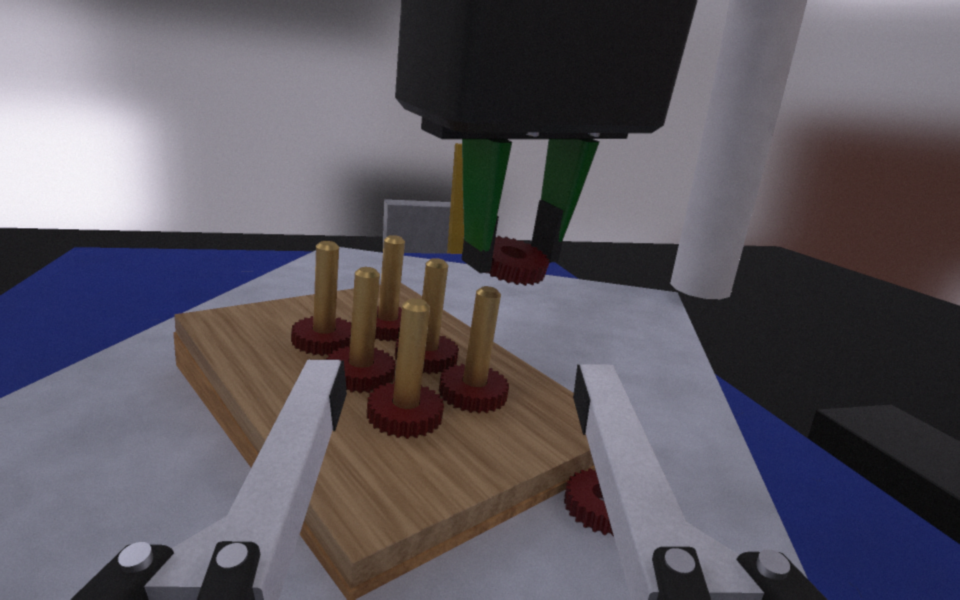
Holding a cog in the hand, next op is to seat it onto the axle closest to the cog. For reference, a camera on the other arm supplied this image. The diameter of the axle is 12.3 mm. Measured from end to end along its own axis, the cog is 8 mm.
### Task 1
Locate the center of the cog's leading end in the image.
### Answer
(509, 267)
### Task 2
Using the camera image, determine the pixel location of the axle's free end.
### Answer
(489, 289)
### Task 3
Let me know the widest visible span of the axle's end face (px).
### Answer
17
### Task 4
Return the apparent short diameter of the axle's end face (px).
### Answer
6
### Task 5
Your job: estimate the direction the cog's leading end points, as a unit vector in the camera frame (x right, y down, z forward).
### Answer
[-0.24, 0.85, 0.47]
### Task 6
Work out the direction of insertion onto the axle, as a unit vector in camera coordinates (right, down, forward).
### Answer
[-0.13, 0.92, 0.38]
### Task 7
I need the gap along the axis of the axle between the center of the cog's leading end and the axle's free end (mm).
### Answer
10
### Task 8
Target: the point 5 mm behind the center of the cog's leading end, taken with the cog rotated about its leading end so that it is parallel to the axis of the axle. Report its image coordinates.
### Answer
(510, 257)
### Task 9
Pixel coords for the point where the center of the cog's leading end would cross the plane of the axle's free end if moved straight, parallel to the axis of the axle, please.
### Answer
(505, 285)
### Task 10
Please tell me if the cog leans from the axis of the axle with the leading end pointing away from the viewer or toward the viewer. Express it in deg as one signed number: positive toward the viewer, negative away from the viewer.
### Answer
-6
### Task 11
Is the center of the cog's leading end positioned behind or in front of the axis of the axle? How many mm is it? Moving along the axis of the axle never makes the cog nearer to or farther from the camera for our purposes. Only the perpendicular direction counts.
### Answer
8 mm behind
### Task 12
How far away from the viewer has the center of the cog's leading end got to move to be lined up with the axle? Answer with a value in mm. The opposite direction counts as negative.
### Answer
-8
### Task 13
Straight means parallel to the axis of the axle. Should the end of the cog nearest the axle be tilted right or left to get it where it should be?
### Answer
right
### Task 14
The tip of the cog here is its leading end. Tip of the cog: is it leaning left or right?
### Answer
Left.
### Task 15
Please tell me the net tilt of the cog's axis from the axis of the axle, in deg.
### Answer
9
